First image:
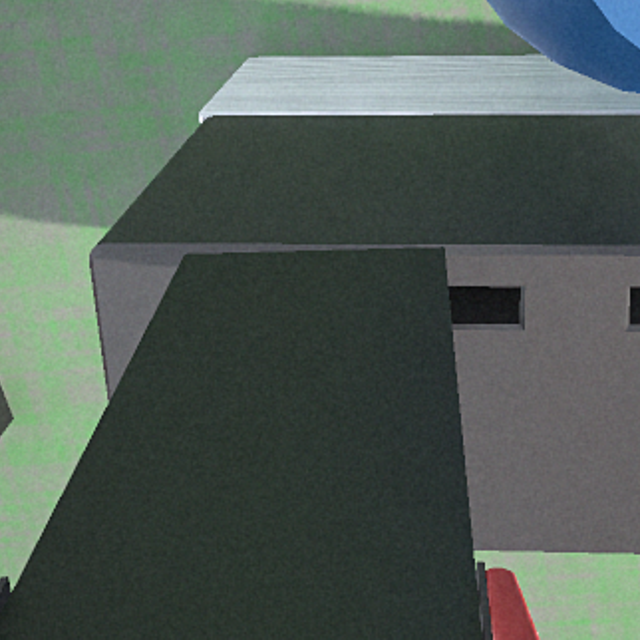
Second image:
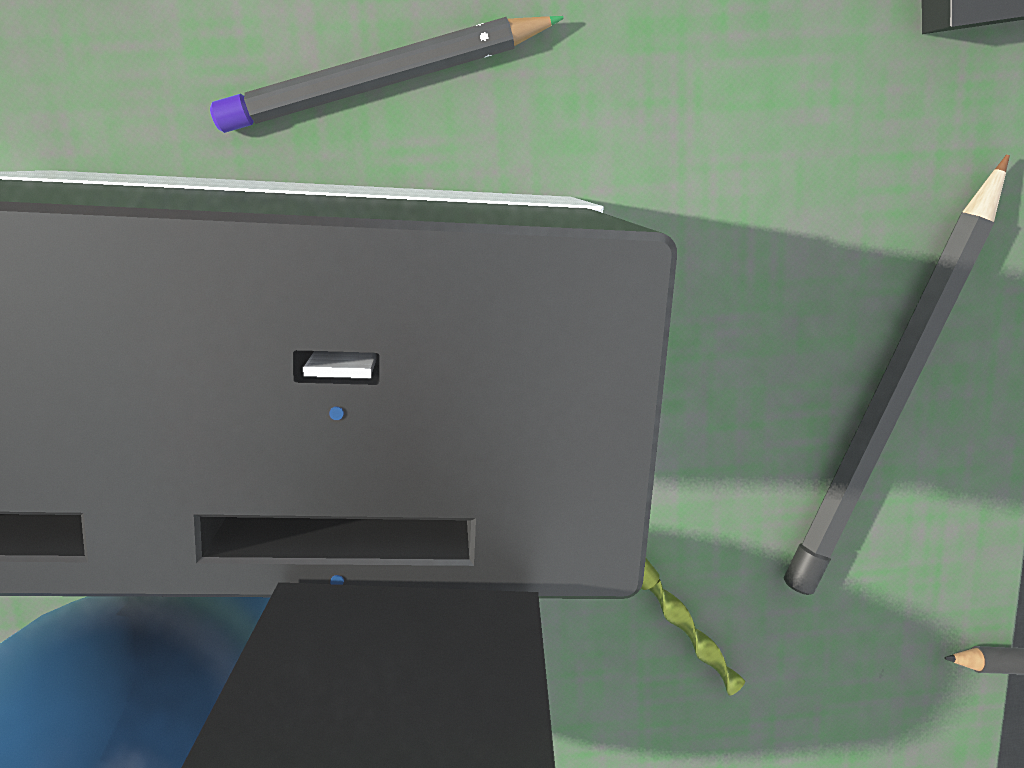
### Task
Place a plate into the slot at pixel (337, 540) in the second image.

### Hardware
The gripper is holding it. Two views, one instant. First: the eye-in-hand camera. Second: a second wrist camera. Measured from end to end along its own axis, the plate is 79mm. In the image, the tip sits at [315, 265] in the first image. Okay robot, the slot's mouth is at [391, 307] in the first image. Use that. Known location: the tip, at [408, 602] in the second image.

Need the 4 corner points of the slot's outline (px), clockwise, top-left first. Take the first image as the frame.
[263, 287], [520, 289], [520, 326], [265, 324]

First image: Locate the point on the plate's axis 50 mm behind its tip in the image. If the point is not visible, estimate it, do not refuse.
[261, 537]

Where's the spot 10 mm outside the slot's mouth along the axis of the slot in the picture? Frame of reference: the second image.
[328, 572]

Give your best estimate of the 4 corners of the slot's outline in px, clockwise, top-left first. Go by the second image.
[198, 518], [471, 522], [469, 561], [200, 559]

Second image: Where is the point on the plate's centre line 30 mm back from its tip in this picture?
[382, 732]

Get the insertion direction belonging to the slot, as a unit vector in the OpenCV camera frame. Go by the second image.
[-0.08, -0.26, 0.96]

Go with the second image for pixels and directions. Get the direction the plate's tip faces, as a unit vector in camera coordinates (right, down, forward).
[-0.02, -0.26, 0.97]

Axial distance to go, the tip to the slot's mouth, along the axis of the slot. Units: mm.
2.8 mm

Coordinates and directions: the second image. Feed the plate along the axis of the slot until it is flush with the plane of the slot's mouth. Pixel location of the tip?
[409, 593]

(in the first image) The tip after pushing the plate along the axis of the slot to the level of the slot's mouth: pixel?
[318, 256]

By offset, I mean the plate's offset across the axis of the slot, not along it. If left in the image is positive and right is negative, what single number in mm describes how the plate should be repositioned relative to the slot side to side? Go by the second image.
+12.4 mm

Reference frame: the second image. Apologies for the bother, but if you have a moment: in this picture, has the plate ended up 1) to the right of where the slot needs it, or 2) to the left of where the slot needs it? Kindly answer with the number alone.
1

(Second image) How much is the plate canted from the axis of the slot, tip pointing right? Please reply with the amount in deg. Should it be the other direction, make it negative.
4

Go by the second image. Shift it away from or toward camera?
Toward

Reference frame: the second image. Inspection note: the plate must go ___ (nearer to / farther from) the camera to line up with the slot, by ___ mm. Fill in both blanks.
Nearer to, 7.3 mm

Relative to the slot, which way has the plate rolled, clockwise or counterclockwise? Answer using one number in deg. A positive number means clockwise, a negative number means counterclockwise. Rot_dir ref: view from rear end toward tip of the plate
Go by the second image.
0
